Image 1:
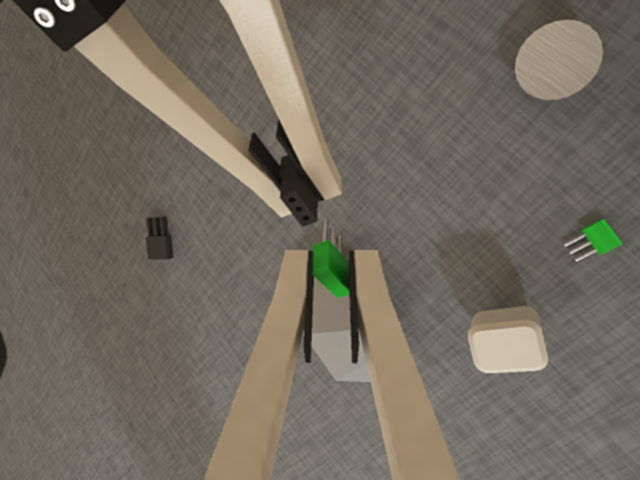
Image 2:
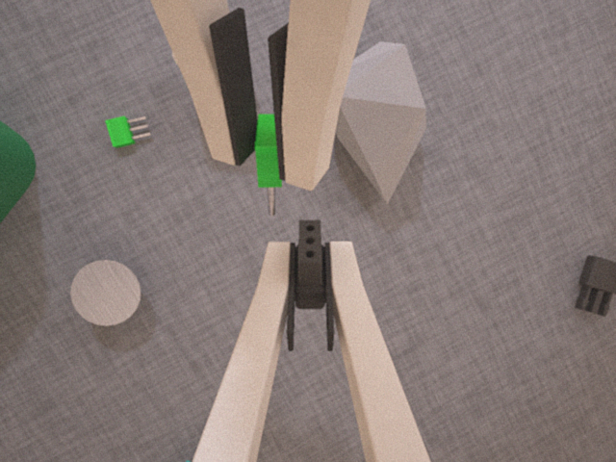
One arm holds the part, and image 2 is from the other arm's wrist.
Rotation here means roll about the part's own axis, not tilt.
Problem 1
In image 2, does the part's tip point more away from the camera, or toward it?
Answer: Away

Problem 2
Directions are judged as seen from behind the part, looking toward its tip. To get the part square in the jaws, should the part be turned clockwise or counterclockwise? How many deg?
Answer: 29.4 degrees clockwise
